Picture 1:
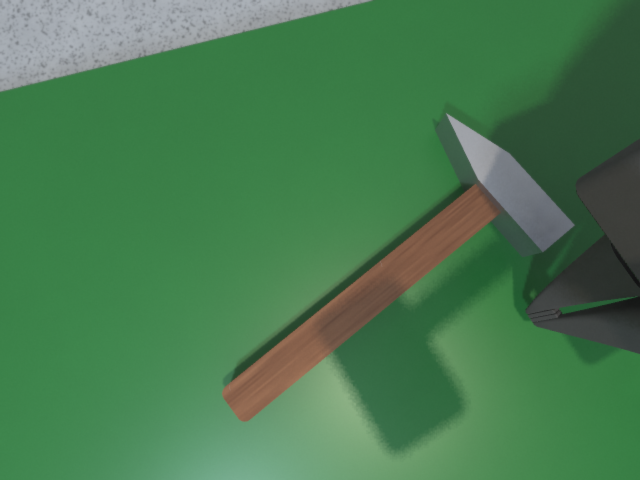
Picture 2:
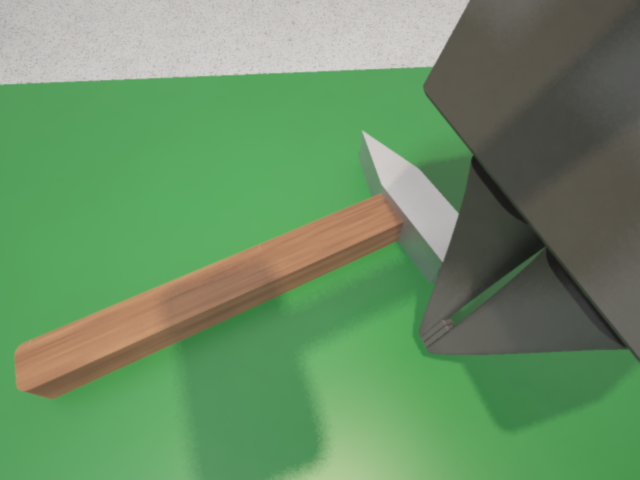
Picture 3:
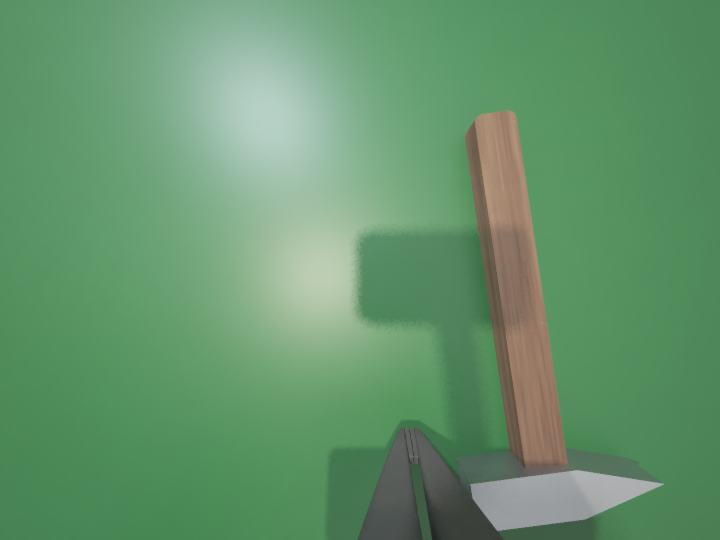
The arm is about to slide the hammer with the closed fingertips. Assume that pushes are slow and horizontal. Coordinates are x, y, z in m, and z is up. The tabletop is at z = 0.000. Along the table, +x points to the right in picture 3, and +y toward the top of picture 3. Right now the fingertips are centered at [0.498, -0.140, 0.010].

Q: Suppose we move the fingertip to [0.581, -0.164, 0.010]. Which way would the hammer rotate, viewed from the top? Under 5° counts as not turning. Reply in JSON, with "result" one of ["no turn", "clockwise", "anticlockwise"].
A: {"result": "no turn"}
